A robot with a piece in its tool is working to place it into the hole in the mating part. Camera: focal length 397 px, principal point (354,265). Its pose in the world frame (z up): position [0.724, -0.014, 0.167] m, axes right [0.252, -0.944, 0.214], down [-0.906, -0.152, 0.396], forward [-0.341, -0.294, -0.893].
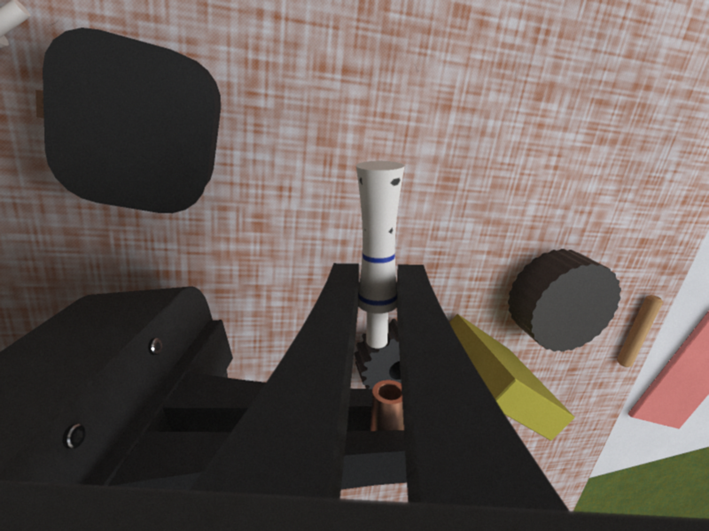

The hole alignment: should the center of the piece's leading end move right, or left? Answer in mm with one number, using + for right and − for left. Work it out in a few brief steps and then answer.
Tip at (376,342), hole at (390,391)
Gap along the axis ≈ 9.4 mm
Pushed straight in, it lands at (375,371)
Its miss has a component of 16.2 px left
Scale that way ≈ 3.92 px/mm
Offset = 16.2 / 3.92 = 4.1 mm
Answer: 4.1
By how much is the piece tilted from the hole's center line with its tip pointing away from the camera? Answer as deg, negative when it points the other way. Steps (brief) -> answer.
Tip at (376,342)
30 mm back along its center line: (378,232)
If it were straight, that would be at (383,230)
The difference has a component of 1.7 px toward the camera
At about 1.4 px/mm, that's 1.7 / 1.4 = 1.2 mm
Its tail end leans asin(1.2 / 30) = 2° that way, so its tip points away from the camera
Answer: 2
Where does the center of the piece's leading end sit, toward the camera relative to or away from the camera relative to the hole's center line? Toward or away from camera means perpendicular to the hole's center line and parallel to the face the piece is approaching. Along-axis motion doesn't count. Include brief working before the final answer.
Tip at (376,342), hole at (390,391)
Gap along the axis ≈ 9.4 mm
Pushed straight in, it lands at (375,371)
Its miss has a component of 18.3 px away from the camera
Scale that way ≈ 2.57 px/mm
Offset = 18.3 / 2.57 = 7.1 mm
Answer: away
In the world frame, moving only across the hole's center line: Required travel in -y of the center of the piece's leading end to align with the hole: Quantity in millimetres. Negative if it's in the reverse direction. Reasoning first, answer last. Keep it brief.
Move right ≈ 4.1 mm, along [0.22, -0.92, 0.32]
Move away from the camera ≈ -7.1 mm, along [0.07, -0.31, -0.95]
y: 4.1 × -0.92 + -7.1 × -0.31 = -1.6 mm
Answer: 1.6
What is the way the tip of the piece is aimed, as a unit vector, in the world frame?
[-0.96, -0.27, -0.02]
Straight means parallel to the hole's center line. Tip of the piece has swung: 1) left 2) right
2
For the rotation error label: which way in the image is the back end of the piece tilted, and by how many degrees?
Left, 2°
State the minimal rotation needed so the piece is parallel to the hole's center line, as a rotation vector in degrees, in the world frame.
[0, 2, -2]
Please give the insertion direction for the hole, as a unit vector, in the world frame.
[-0.97, -0.23, 0.00]
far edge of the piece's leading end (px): (377,336)
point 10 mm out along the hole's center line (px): (392,358)
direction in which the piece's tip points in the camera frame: [0.01, 0.90, 0.43]
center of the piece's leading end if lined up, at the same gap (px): (392,360)
